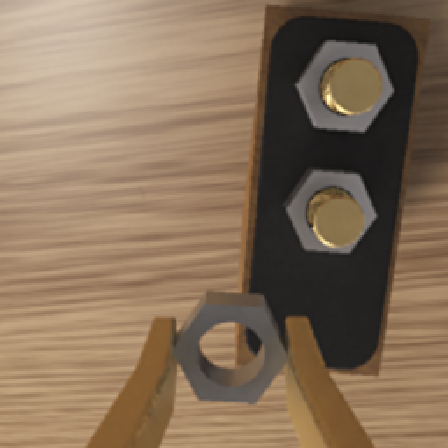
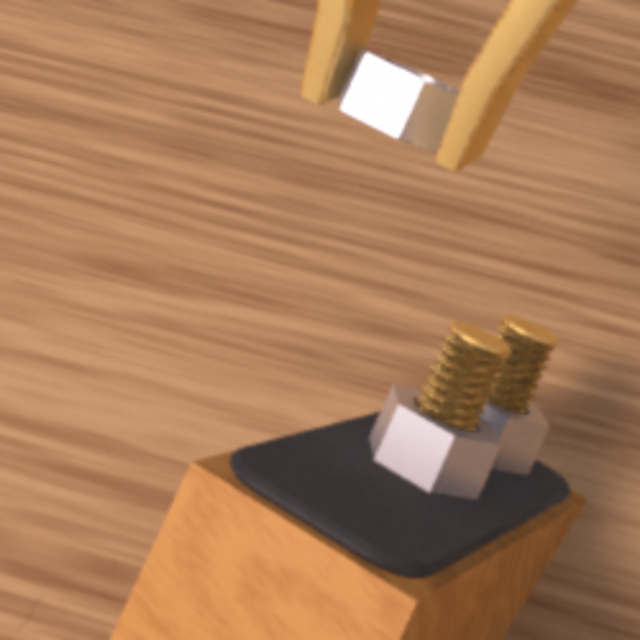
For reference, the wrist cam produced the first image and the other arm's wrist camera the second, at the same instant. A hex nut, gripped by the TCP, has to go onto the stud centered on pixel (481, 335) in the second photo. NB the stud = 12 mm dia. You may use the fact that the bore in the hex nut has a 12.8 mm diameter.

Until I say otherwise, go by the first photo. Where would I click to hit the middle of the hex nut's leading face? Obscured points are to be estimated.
(230, 338)
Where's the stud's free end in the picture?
(339, 222)
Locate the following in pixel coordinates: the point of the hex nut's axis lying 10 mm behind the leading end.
(230, 354)
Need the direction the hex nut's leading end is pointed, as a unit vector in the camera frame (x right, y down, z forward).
[0.00, -0.31, 0.95]
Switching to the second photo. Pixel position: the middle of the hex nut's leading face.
(390, 129)
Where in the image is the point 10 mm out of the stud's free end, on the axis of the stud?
(505, 282)
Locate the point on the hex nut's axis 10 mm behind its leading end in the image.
(415, 74)
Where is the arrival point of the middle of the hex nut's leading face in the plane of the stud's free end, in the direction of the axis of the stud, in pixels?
(322, 278)
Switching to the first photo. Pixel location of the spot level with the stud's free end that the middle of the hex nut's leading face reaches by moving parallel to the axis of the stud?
(231, 304)
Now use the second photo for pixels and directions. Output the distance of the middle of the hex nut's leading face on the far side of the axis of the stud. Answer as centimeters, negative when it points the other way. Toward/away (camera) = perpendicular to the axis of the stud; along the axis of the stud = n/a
-1.2
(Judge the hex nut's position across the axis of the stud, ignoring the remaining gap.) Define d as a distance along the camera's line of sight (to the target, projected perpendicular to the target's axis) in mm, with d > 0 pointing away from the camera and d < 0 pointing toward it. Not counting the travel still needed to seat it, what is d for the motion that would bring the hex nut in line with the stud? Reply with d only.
12
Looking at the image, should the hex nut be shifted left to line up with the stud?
No
